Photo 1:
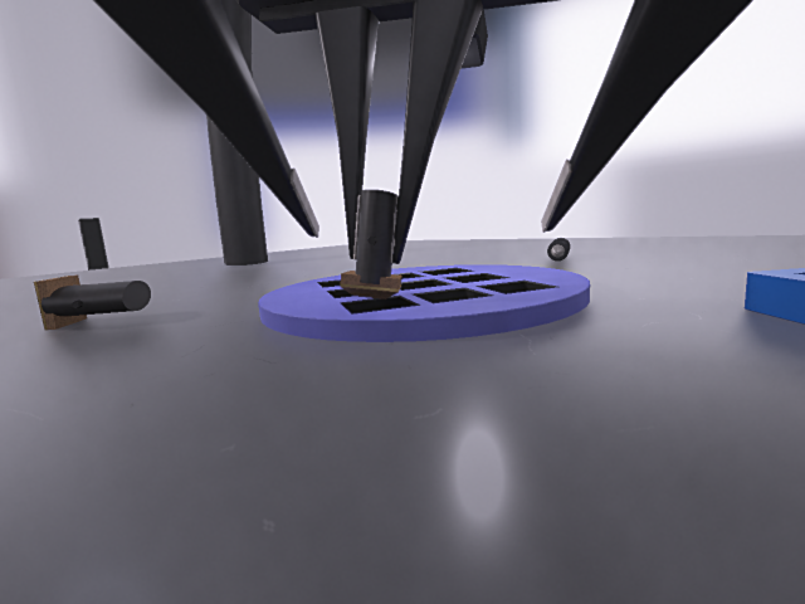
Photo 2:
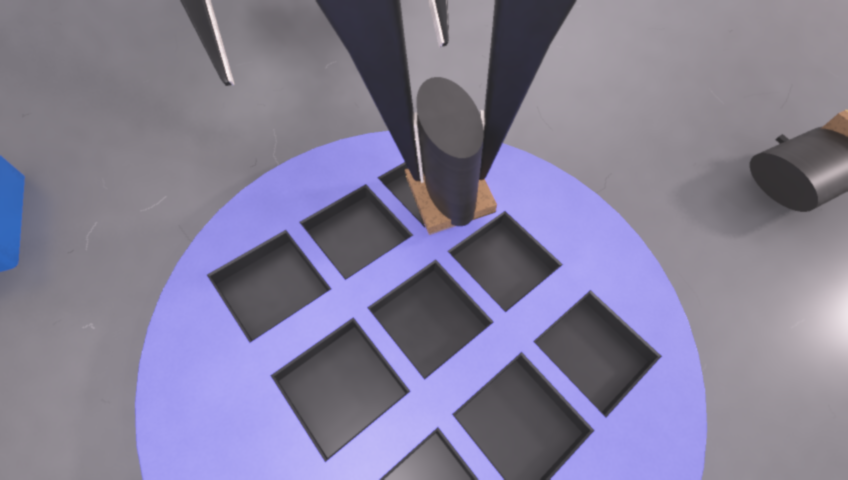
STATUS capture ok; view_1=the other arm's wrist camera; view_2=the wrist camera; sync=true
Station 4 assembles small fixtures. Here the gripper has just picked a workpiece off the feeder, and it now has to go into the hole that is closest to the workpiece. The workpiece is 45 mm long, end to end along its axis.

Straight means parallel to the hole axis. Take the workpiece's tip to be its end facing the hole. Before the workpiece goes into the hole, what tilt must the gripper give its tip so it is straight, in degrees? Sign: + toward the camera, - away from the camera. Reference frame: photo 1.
-3°
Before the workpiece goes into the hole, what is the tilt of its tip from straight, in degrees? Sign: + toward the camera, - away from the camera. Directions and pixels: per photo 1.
+3°
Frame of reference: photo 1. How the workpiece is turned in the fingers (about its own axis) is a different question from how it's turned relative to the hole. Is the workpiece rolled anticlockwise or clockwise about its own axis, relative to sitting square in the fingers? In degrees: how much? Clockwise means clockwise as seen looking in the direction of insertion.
Anticlockwise, 20 degrees
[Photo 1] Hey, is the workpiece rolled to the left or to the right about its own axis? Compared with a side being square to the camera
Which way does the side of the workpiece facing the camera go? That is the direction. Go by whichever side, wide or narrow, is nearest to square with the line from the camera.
Left
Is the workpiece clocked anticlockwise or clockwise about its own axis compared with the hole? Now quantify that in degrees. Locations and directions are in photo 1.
Clockwise, 20 degrees
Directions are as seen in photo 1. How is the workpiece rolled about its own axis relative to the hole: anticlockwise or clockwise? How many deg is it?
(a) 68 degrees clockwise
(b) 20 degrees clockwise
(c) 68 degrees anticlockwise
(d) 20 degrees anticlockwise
b
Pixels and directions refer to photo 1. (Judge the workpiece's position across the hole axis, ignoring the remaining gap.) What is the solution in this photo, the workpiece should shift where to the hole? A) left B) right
B
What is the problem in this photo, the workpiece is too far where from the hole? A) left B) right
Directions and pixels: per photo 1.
A
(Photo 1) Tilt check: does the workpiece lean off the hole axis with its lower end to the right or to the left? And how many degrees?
Left, 9 degrees
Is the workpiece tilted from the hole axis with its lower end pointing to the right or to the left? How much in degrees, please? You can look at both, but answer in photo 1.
Left, 9 degrees
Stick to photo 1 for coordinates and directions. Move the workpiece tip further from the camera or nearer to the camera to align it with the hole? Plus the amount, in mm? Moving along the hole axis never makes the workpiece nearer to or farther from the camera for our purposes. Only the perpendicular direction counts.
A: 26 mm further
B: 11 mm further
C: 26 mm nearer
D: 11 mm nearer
D
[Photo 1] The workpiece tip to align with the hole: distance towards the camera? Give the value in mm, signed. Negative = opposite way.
11
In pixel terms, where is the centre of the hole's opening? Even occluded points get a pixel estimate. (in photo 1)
(378, 303)
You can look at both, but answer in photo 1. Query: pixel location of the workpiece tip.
(371, 295)
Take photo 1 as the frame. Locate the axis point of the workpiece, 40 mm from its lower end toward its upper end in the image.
(379, 206)
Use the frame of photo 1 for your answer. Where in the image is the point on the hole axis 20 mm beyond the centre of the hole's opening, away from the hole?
(374, 257)
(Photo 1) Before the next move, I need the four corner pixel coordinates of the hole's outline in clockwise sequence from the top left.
(340, 302), (399, 295), (419, 305), (353, 313)
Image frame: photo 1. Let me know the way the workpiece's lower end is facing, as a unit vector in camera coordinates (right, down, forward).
[-0.09, 0.99, 0.13]
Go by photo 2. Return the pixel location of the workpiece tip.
(450, 201)
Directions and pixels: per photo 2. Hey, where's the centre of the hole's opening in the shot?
(429, 183)
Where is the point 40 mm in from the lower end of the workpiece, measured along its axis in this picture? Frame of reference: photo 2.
(449, 128)
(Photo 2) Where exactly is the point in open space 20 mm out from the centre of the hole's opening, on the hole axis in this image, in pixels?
(434, 146)
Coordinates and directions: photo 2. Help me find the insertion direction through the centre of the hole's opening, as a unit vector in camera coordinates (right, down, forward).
[-0.06, 0.51, 0.86]
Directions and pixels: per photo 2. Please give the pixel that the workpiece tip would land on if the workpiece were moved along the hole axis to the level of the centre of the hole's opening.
(449, 203)
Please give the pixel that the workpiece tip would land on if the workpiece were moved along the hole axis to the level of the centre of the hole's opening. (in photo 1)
(372, 299)
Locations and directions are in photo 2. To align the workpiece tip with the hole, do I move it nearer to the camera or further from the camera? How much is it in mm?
Further, 8 mm
